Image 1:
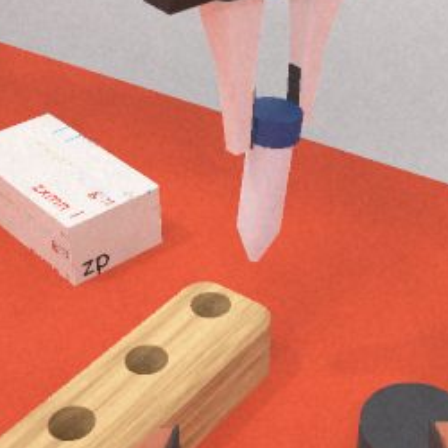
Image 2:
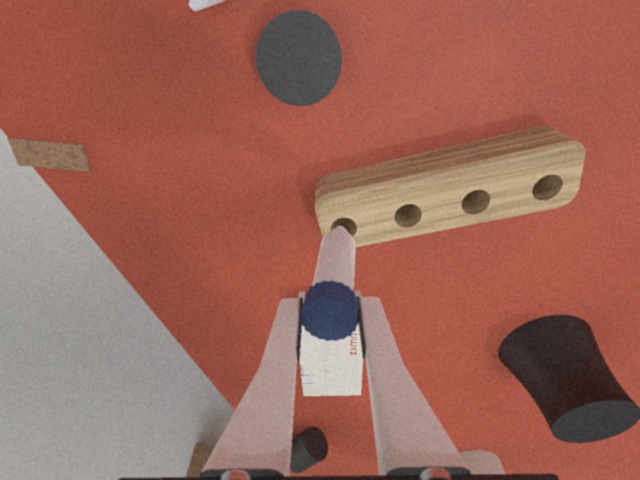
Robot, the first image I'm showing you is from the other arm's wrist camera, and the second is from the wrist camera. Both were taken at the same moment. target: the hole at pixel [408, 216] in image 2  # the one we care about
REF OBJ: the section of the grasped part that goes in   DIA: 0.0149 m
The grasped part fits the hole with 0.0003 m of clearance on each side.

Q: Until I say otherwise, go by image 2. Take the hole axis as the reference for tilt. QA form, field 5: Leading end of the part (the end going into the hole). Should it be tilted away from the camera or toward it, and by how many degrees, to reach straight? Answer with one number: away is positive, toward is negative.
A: -4°

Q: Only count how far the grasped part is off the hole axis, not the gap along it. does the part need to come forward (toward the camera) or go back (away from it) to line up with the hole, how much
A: back, 22.8 mm

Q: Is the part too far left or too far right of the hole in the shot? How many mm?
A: Left, 34.6 mm

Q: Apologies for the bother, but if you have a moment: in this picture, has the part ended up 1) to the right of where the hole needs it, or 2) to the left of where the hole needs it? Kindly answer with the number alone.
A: 2

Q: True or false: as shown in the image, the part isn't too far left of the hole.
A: False

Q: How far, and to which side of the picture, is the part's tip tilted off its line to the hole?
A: 5° to the right
